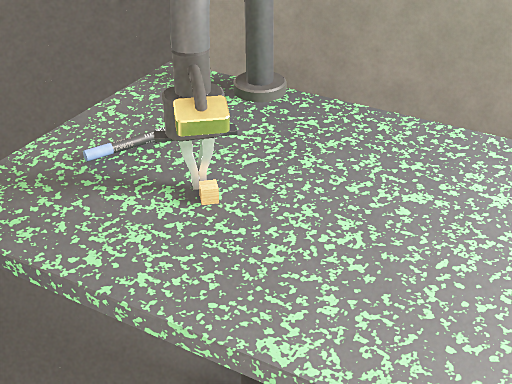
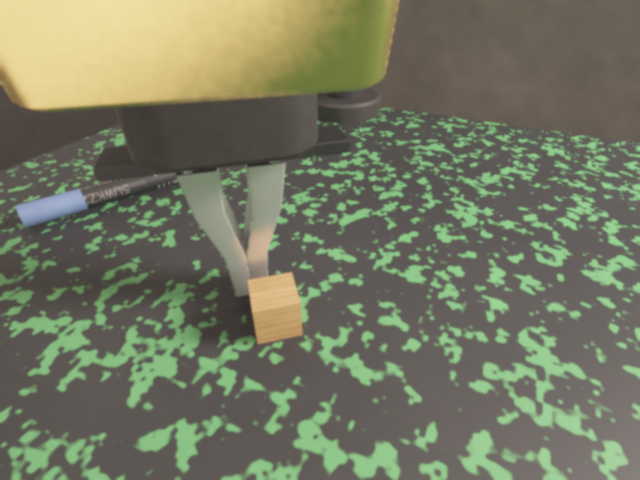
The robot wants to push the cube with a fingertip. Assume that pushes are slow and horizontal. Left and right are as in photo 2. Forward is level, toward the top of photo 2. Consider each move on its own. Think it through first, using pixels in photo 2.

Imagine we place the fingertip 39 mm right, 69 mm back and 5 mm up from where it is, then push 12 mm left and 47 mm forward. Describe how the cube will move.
Center of mass: (275, 307)
Path: (320, 388) to (296, 303)
Looking along the push, its line passes 11 mm right of the center of mass.
Pushing on the right turns it counterclockwise.
Answer: It slides, and turns counterclockwise by about 30° (seen from above).

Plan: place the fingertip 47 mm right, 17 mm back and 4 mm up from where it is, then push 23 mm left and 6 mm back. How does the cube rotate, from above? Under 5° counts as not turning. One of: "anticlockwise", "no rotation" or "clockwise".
Center of mass: (275, 307)
Path: (335, 297) to (291, 306)
The line of the push goes through the center of mass.
That leaves almost no lever to turn it.
Answer: no rotation

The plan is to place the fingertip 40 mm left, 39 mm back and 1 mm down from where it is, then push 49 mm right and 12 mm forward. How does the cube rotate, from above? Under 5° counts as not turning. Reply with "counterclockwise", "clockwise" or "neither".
Center of mass: (275, 307)
Path: (156, 338) to (259, 318)
The line of the push goes through the center of mass.
That leaves almost no lever to turn it.
Answer: neither
